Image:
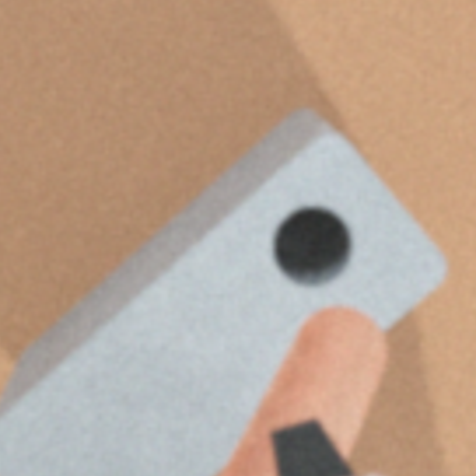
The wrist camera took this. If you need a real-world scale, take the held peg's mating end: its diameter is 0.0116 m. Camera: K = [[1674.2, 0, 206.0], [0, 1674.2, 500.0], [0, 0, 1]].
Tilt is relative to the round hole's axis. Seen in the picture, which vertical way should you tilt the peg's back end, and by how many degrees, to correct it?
Up, 13.1°
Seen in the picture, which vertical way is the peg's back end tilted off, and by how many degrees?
Down, 13.1°
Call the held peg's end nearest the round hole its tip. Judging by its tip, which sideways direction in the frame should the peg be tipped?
Left
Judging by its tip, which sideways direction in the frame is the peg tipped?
Right
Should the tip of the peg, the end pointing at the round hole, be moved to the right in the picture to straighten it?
No
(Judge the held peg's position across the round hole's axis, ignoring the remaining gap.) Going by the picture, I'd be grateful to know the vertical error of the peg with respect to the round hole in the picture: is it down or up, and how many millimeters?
Down, 6.6 mm
